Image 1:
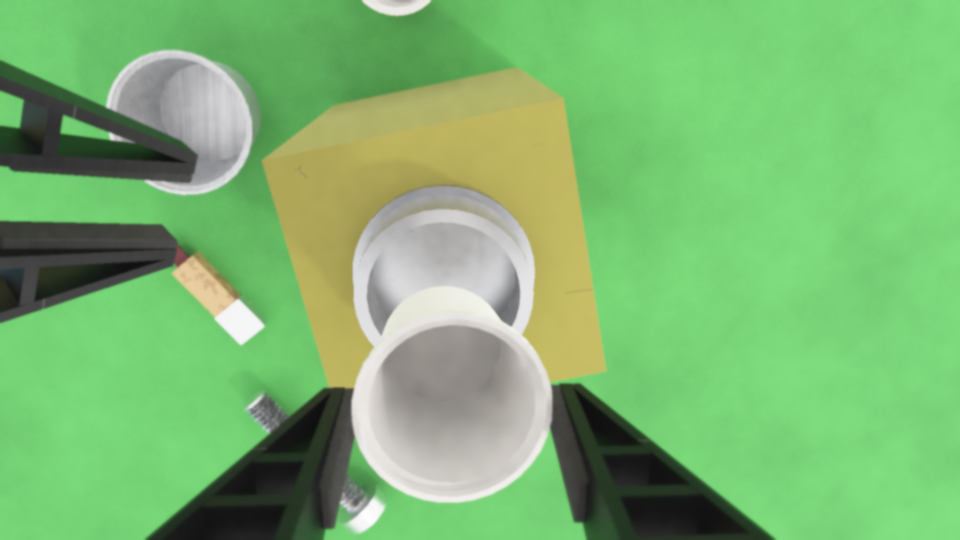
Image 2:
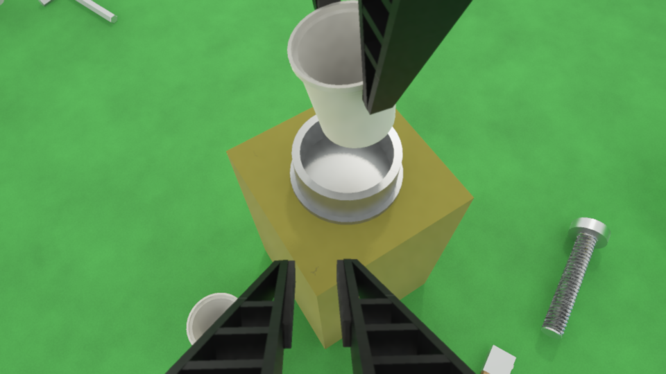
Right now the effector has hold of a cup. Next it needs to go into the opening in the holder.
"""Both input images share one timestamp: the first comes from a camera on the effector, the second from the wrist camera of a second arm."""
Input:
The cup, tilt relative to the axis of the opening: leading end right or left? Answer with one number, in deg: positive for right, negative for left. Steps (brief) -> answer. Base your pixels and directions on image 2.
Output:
Leading end at x=357, y=116
30 mm back along its center line: x=347, y=53
If it were straight, that would be at x=361, y=53
The difference has a component of 13.9 px left
At about 3.51 px/mm, that's 13.9 / 3.51 = 4.0 mm
Its rear end leans asin(4.0 / 30) = 8° that way, so its leading end points right
So: 8
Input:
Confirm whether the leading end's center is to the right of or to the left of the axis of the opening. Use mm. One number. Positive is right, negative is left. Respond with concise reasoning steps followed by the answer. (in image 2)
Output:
Leading end at x=357, y=116, opening at x=346, y=150
Gap along the axis ≈ 20.0 mm
Pushed straight in, it lands at x=355, y=148
Its miss has a component of 8.3 px right
Scale that way ≈ 2.64 px/mm
Offset = 8.3 / 2.64 = 3.1 mm
So: 3.1
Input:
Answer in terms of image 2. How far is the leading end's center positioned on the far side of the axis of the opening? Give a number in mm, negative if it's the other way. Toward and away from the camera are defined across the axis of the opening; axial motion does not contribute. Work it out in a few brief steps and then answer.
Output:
Image 2: leading end at x=357, y=116, opening at x=346, y=150
Image 1: leading end at x=443, y=345, opening at x=443, y=296
Let g be the gap along the axis, d the offset away from image 2's camera, and s the offset to the right in image 2
s ≈ 3.1 mm
In image 2 it looks 11.8 mm out along the axis: 0.54 g + 0.84 d - 0.01 s = 11.8
In image 1 it looks 0.0 mm across the axis (right is positive): 0.92 d - 0.39 s = 0.0
Solving: g = 19.9 mm, d = 1.3 mm
So: 1.3
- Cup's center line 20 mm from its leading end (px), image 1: x=448, y=379
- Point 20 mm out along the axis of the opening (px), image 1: x=443, y=330
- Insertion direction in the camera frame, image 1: [-0.04, -0.32, 0.95]
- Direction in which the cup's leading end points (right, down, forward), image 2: [0.14, 0.47, 0.87]
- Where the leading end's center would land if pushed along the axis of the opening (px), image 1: x=443, y=310
